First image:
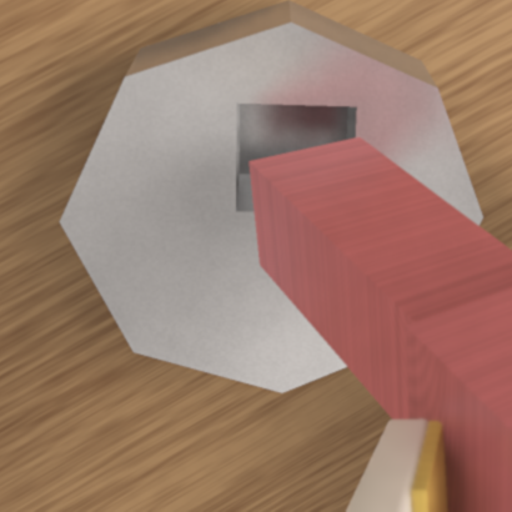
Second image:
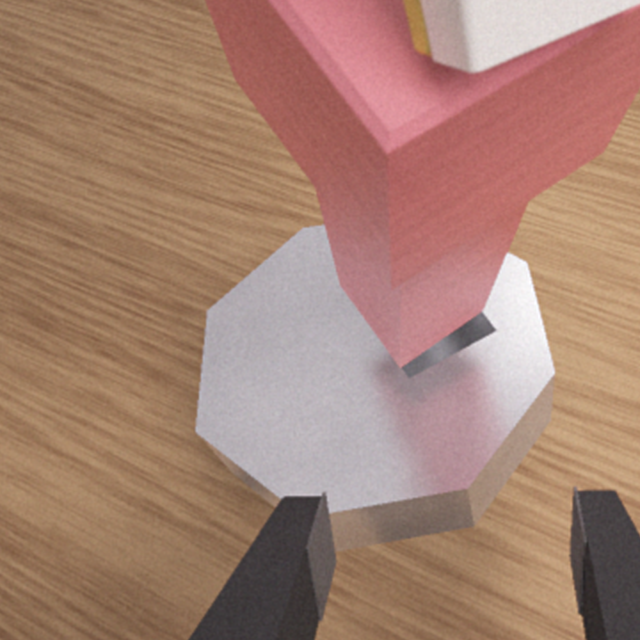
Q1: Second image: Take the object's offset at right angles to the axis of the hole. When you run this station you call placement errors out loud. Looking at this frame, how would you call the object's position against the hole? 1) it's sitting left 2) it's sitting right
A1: 1

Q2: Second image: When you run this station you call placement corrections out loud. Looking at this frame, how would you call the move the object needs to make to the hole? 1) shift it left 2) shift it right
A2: 2

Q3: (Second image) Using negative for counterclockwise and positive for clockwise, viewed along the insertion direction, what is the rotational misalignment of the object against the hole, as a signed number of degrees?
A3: -6.2°

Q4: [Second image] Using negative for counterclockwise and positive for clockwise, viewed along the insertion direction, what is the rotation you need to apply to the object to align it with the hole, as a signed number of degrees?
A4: +6.2°

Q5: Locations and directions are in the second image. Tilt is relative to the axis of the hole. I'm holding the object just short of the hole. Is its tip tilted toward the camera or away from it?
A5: Away from the camera.

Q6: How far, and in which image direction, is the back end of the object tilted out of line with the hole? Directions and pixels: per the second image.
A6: 5.1° to the right

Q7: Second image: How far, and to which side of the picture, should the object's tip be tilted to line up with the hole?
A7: 5.1° to the right

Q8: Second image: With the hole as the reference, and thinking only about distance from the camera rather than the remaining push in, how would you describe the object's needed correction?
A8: Further from the camera

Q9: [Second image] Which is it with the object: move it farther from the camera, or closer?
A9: Move it farther from the camera, 3.8 mm.

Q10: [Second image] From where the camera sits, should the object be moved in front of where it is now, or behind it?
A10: behind
